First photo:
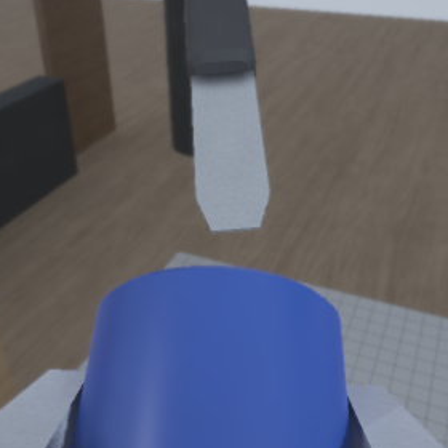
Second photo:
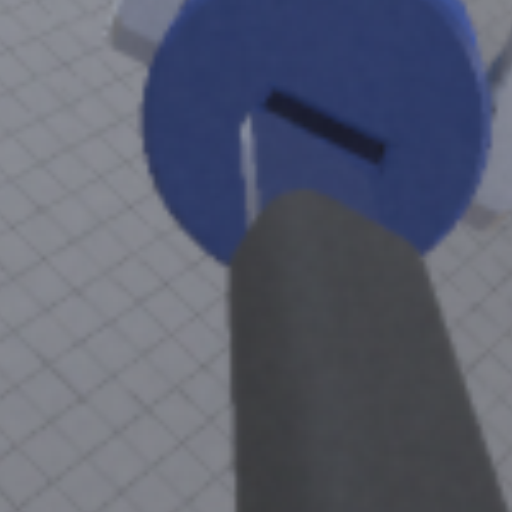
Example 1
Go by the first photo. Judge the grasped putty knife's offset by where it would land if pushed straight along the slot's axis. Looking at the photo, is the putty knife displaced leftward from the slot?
No
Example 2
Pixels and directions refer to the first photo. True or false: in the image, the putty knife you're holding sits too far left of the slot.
False
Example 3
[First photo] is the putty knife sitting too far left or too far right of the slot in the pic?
too far right
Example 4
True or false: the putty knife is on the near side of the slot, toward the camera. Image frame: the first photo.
True
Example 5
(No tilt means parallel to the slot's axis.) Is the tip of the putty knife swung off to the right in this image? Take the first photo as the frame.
Yes.
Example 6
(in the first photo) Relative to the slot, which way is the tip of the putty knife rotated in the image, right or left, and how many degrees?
Right, 6 degrees
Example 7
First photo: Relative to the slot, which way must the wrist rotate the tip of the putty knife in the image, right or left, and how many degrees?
Left, 6 degrees
